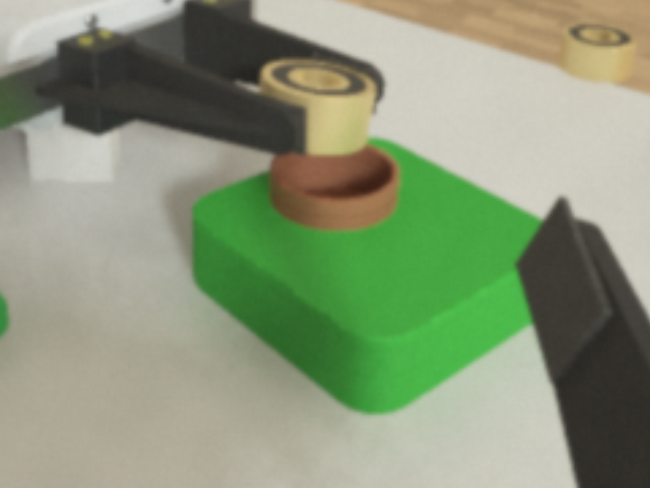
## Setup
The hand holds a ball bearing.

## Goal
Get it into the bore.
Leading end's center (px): (311, 131)
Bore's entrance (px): (334, 167)
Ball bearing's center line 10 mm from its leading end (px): (315, 101)
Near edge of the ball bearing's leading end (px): (310, 153)
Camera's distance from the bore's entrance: 29.5 cm
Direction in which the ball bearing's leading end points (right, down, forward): [-0.16, 0.94, 0.31]
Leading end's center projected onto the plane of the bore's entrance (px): (310, 158)

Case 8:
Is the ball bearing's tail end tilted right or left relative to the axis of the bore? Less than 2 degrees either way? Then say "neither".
Right

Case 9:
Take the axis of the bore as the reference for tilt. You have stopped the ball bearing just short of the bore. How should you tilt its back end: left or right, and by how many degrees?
Left, 6°

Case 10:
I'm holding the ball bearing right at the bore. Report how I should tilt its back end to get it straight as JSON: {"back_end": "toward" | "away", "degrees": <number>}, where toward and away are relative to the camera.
{"back_end": "toward", "degrees": 6}

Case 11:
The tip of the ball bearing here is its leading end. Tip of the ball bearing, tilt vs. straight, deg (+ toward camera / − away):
6°

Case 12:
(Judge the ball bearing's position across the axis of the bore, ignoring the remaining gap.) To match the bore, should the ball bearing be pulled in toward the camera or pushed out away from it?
Pulled in

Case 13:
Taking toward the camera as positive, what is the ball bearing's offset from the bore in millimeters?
-5.4 mm
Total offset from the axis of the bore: 9.4 mm
